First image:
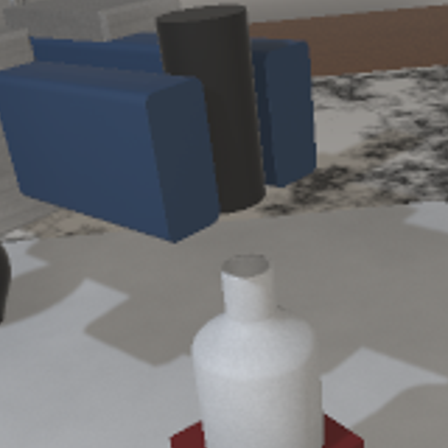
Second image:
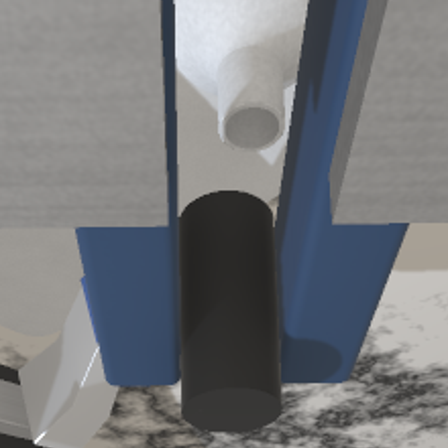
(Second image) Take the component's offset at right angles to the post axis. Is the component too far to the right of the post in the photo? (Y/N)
N
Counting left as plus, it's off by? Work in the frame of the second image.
5 mm
